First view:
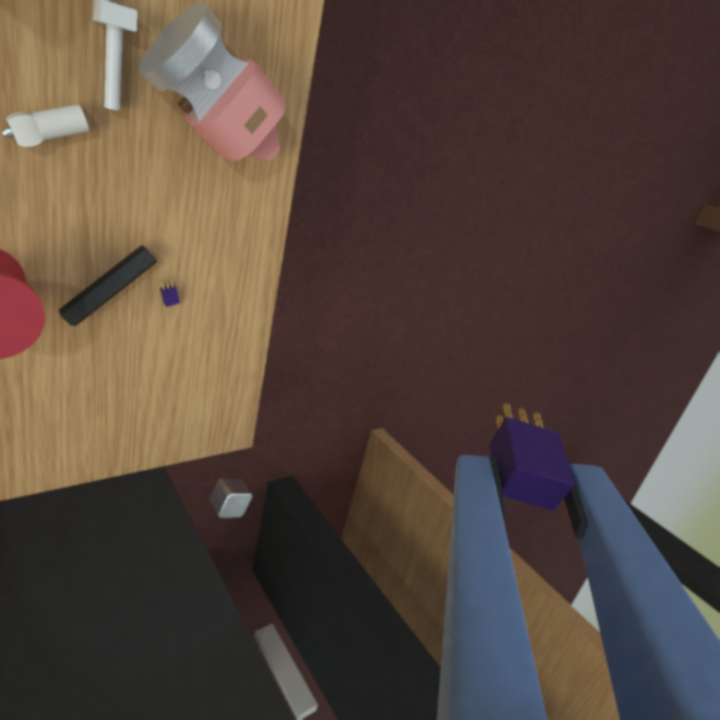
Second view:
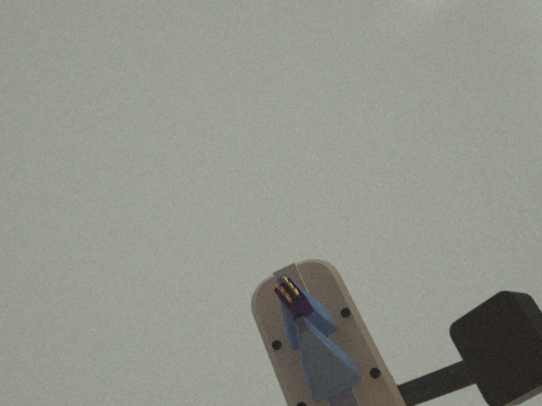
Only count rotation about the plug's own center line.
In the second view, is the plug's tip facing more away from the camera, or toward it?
Toward

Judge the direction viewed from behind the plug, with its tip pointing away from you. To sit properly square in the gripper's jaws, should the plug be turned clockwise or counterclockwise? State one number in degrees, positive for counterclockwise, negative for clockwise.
+15

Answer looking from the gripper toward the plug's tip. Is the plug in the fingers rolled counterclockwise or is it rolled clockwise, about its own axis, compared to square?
Clockwise
